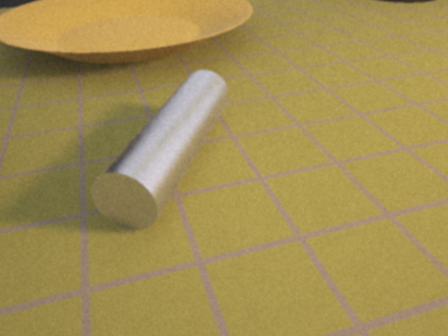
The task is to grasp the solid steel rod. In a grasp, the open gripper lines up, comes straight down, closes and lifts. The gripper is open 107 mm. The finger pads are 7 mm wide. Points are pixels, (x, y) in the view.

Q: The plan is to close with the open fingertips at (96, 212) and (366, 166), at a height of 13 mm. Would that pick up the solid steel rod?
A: No
